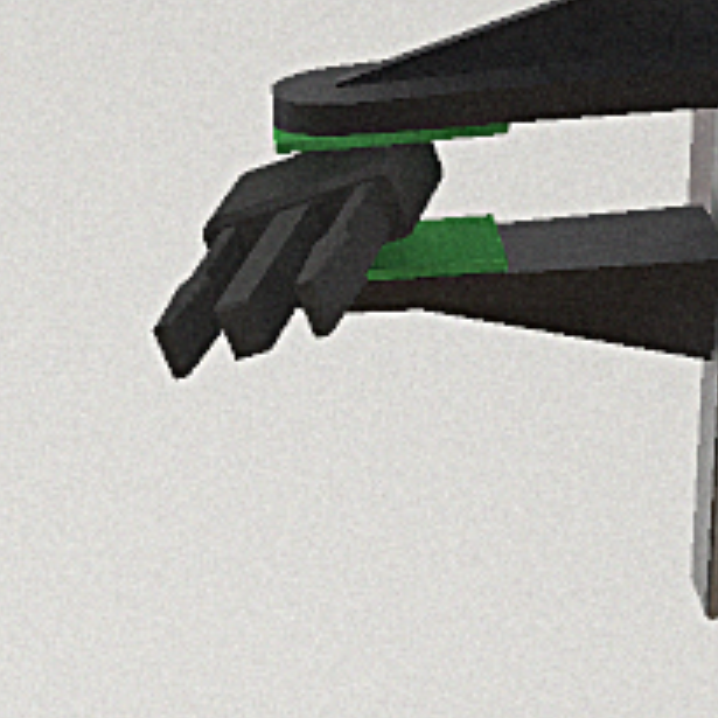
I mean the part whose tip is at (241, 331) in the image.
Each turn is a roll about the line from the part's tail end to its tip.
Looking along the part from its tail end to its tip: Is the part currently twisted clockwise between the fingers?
Yes
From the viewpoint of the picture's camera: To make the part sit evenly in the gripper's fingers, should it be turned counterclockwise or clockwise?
Clockwise
